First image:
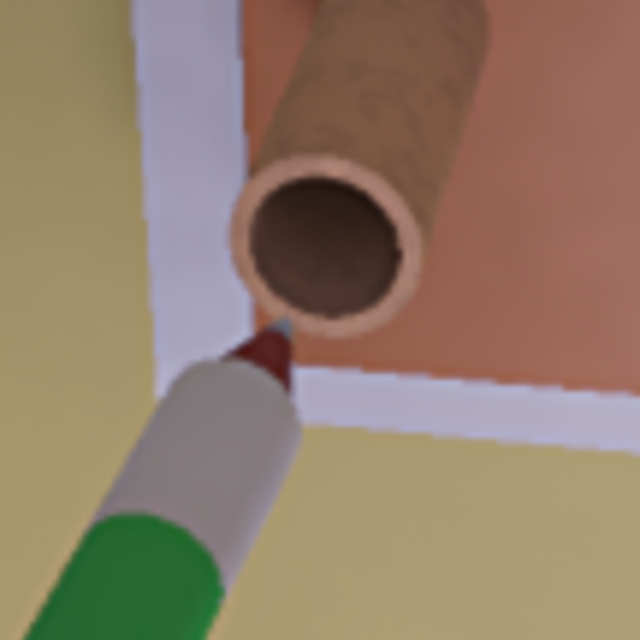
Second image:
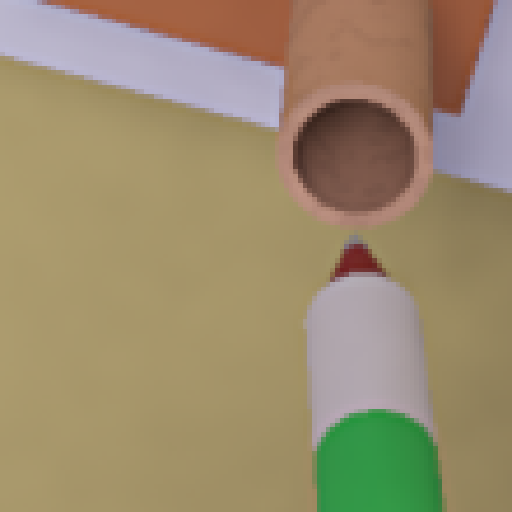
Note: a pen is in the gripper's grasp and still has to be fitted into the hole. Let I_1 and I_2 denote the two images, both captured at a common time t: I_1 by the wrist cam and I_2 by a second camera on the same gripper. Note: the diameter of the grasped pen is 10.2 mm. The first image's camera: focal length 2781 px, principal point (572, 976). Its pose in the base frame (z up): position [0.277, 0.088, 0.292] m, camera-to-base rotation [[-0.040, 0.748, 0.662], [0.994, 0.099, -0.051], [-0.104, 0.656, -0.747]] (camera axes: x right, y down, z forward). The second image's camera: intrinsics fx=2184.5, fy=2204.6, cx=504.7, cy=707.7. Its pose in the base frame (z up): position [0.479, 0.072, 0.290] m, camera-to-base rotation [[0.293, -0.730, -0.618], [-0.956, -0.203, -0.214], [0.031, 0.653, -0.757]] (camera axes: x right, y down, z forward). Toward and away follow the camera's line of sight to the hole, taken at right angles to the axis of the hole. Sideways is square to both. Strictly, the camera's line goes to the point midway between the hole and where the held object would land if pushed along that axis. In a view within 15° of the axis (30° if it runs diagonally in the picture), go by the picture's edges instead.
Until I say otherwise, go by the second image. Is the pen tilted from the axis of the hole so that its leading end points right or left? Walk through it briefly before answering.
Leading end at (354, 238)
30 mm back along its center line: (372, 421)
If it were straight, that would be at (347, 416)
The difference has a component of 25.5 px right
At about 11.97 px/mm, that's 25.5 / 11.97 = 2.1 mm
Its rear end leans asin(2.1 / 30) = 4° that way, so its leading end points left
So: Left
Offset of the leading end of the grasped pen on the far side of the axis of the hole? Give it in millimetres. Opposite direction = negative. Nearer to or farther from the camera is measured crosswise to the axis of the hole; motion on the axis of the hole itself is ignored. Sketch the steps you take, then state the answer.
The second image: leading end at (354, 238), hole at (355, 157)
The first image: leading end at (285, 322), hole at (325, 248)
Let g be the gap along the axis, d the offset away from the second image's camera, and s the offset to the right in the second image
s ≈ 0.3 mm
In the second image it looks 7.3 mm out along the axis: 0.45 g + 0.89 d = 7.3
In the first image it looks 6.1 mm out along the axis: 0.48 g - 0.75 d + 0.46 s = 6.1
Solving: g = 14.1 mm, d = 1.1 mm
So: 1.1
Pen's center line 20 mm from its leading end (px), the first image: (213, 458)
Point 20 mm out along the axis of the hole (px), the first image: (278, 373)
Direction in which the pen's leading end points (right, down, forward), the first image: [0.18, -0.65, 0.74]
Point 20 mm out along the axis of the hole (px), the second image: (350, 259)
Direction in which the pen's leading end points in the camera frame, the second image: [-0.10, -0.67, 0.74]
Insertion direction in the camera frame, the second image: [-0.03, -0.65, 0.76]
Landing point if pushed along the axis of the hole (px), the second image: (357, 167)
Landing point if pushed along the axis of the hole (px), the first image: (318, 236)
